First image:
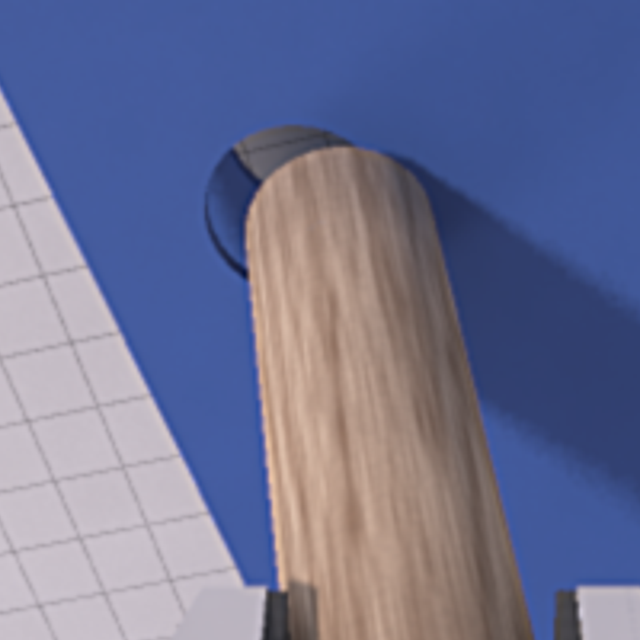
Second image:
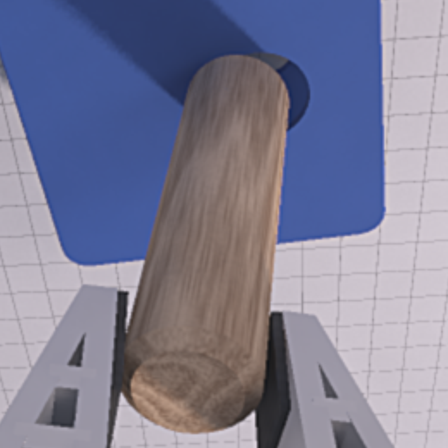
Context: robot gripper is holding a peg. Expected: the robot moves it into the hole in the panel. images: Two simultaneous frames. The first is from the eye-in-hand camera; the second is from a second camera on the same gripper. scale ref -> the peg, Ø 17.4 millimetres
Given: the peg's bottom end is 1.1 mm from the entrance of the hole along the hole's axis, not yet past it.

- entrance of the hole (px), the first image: (298, 213)
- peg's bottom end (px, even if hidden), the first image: (338, 221)
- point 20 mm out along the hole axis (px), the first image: (282, 320)
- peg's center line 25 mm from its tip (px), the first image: (364, 375)
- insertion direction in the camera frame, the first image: [0.02, -0.62, 0.78]
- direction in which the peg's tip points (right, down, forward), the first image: [-0.12, -0.67, 0.73]
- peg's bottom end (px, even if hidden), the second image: (238, 97)
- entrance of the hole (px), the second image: (259, 97)
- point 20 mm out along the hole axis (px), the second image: (266, 166)
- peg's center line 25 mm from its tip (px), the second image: (225, 173)
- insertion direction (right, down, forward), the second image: [-0.01, -0.70, 0.71]
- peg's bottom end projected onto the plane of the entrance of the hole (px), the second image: (238, 93)
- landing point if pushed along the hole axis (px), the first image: (339, 216)
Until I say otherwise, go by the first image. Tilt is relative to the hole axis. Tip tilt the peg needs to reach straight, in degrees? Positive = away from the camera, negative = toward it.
+2°
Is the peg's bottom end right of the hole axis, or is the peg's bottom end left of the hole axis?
right
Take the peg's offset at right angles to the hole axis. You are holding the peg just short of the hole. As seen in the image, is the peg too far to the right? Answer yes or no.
Yes
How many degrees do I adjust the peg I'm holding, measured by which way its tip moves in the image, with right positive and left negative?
8°
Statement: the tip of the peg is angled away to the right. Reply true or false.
false
